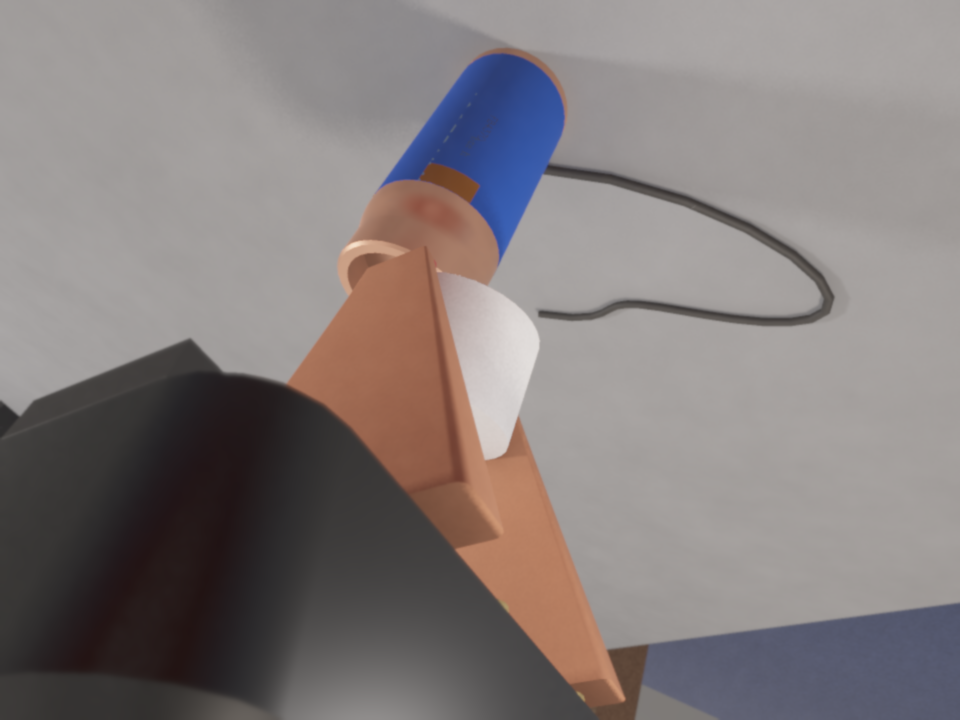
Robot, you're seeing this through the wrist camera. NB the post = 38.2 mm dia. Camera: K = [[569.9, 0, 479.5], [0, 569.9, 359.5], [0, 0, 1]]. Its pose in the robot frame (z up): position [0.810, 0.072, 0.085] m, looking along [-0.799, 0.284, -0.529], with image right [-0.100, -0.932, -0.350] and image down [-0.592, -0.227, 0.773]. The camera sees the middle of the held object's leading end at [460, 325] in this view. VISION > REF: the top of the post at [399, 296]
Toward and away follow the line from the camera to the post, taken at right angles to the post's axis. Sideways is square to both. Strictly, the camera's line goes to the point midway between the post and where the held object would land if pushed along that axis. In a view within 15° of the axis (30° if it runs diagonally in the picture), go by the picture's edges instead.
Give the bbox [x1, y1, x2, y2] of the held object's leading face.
[385, 270, 539, 369]
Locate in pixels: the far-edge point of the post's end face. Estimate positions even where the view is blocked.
[385, 327]
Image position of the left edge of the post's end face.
[339, 263]
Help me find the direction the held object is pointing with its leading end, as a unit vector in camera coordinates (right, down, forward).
[0.31, -0.83, 0.47]
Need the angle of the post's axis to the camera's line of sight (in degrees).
56.1°
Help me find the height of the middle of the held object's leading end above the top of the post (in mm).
2 mm
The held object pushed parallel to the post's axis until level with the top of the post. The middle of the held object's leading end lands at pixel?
[463, 319]
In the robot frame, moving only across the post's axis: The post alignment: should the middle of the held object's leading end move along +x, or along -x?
+x
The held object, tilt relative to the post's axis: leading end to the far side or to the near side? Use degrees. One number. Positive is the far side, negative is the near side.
-3.3
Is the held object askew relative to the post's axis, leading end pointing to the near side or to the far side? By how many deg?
near side, 3.3°
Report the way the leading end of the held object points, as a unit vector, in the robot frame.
[0.08, 0.04, -1.00]
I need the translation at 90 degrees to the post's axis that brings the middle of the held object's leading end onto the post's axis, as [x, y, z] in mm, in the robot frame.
[3.9, 18.6, 0.0]
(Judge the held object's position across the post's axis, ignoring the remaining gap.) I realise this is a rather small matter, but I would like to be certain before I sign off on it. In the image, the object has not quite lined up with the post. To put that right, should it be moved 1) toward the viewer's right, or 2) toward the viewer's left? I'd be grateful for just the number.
2
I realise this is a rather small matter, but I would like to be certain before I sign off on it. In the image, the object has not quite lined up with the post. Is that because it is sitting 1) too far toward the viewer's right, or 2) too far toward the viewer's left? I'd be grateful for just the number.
1
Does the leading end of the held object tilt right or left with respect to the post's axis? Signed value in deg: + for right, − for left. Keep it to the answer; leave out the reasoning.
-4.0
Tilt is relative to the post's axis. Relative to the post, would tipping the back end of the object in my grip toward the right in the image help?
No
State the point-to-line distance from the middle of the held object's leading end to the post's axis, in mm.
19 mm
